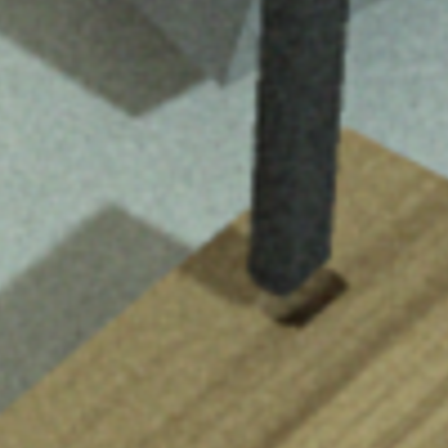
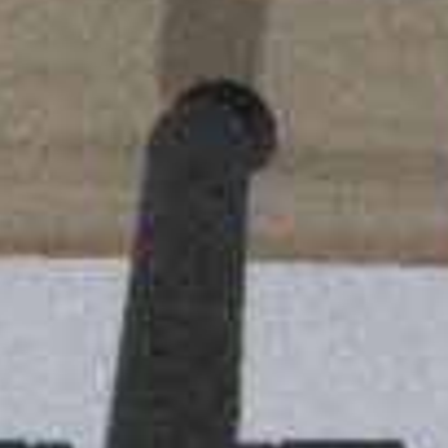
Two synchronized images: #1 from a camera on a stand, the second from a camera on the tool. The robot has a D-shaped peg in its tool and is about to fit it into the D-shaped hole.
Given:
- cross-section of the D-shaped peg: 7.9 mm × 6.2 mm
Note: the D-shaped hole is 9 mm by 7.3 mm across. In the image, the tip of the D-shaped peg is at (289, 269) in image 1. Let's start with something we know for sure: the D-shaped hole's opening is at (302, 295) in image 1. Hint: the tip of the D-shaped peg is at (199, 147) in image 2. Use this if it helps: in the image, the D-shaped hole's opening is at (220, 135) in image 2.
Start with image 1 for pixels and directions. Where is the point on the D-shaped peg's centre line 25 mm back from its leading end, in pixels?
(302, 67)
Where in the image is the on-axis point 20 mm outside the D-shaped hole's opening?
(306, 130)
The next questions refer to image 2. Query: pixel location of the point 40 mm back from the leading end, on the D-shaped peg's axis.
(178, 376)
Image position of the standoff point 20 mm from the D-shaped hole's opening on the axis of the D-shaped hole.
(220, 220)
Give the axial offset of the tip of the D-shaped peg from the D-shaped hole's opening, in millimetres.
4.2 mm
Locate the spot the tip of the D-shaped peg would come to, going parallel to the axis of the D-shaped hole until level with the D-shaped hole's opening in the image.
(199, 130)
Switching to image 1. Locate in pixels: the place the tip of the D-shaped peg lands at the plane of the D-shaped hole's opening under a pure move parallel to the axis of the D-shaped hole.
(289, 302)
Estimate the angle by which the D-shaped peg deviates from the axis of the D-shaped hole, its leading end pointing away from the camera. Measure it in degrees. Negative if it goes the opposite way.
3
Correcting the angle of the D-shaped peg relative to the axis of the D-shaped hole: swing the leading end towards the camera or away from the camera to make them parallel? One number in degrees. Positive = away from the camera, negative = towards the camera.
-3
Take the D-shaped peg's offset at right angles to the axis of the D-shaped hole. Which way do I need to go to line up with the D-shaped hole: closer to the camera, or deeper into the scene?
Deeper into the scene.
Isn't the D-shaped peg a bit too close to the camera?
Yes
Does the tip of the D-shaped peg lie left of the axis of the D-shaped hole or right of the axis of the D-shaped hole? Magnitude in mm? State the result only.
Left, 1.2 mm
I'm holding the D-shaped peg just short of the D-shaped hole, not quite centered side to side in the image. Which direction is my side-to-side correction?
Rightward.
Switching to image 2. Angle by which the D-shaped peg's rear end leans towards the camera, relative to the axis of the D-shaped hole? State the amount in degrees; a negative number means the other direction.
-3
